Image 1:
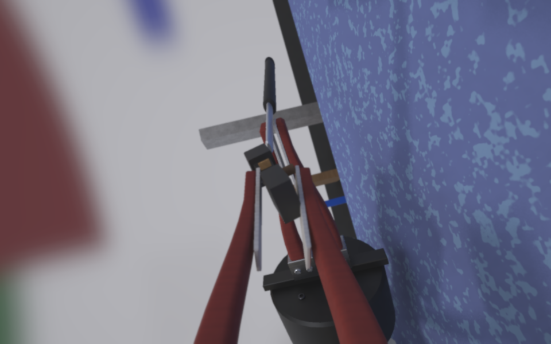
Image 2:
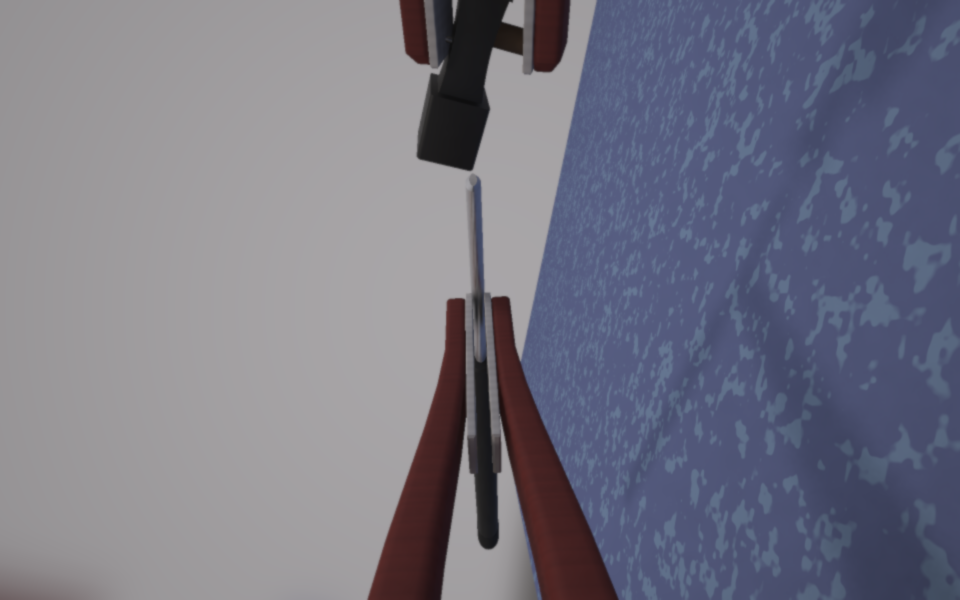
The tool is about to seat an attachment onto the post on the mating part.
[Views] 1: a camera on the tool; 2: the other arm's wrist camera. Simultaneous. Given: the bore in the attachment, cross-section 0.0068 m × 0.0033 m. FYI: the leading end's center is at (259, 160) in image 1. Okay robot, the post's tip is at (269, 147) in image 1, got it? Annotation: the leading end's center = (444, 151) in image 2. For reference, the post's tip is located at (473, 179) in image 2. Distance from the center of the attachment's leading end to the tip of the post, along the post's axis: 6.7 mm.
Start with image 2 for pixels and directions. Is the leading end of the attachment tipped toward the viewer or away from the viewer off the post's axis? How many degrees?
Toward, 5.6°
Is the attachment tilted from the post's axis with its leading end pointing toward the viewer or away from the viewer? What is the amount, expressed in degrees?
Toward, 5.6°
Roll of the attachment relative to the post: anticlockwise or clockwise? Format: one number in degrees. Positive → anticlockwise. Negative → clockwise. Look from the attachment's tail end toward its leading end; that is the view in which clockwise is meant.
+1.5
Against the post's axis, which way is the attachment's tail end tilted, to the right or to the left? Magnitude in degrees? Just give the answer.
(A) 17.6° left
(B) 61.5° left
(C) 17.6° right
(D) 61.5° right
C
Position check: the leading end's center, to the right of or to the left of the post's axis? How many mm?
Left, 5.1 mm
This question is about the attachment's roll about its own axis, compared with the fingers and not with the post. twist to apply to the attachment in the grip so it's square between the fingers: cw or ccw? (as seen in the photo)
cw
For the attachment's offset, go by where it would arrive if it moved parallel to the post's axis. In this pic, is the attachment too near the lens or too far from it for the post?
Too near
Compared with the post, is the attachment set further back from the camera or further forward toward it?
Further forward
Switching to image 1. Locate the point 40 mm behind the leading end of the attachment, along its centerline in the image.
(286, 199)
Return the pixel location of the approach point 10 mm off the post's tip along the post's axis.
(269, 159)
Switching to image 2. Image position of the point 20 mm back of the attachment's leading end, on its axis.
(472, 36)
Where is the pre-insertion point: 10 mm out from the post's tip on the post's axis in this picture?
(470, 129)
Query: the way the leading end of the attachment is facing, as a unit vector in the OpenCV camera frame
[-0.26, 0.78, 0.56]
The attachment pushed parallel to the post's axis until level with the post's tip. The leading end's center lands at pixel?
(446, 184)
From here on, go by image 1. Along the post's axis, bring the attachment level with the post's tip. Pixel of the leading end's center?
(259, 153)
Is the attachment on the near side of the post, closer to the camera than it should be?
No
